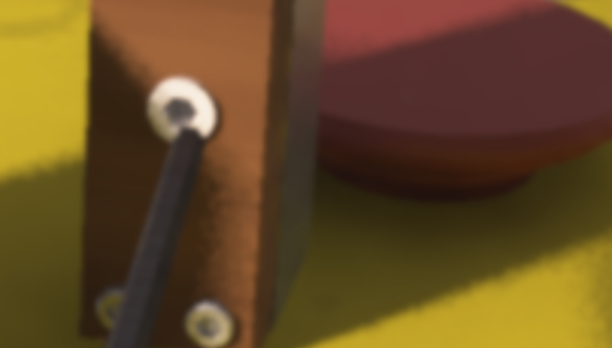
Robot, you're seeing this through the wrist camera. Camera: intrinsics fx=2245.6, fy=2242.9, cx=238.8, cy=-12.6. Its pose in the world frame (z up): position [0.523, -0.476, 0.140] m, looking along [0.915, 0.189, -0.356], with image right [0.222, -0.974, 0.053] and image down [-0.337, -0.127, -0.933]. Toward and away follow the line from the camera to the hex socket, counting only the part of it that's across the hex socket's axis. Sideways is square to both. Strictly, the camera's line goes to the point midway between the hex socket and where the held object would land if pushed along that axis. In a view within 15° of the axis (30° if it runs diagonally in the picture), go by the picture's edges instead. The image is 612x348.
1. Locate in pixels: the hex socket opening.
[180, 113]
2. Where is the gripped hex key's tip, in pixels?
[190, 140]
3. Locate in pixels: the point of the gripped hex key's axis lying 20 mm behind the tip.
[165, 219]
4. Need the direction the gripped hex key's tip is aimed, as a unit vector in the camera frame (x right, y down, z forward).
[0.10, -0.34, 0.93]
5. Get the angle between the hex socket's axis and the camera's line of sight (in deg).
27
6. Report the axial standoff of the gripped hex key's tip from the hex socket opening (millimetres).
11.1
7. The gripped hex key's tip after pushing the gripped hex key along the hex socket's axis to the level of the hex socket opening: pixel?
[213, 102]
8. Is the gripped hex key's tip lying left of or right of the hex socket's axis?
right
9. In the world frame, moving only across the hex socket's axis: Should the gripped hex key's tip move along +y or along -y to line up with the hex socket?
+y
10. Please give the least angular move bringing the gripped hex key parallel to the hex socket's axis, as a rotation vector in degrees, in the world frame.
[0, 0, -7]
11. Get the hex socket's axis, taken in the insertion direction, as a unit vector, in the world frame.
[1.00, 0.00, 0.00]
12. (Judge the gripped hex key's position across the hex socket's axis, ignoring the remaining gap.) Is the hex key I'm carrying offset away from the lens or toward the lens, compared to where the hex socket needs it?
It's offset toward the lens.
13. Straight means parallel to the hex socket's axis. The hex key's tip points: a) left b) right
a
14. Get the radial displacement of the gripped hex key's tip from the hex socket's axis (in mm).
4.2
